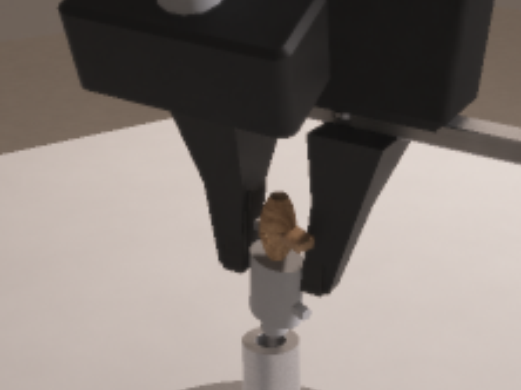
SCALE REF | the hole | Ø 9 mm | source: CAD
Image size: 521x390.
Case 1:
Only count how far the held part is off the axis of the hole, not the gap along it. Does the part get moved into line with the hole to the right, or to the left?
left
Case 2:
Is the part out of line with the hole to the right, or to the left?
right
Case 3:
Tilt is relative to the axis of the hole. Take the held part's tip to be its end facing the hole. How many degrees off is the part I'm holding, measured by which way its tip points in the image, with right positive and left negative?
-2°
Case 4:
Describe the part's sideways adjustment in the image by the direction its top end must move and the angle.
Left, 2°
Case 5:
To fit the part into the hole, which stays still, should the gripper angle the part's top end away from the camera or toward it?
Angle the top end 11 degrees away from the camera.
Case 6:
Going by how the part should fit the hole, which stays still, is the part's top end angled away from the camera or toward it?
The top end is angled 11 degrees toward the camera.
